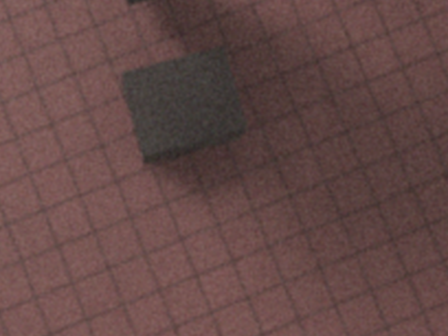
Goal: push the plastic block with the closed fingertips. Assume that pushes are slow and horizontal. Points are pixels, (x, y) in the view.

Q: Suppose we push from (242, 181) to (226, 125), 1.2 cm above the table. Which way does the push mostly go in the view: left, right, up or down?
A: up

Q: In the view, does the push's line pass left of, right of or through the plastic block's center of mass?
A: Right of it

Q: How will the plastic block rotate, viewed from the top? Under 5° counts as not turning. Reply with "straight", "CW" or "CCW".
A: CCW
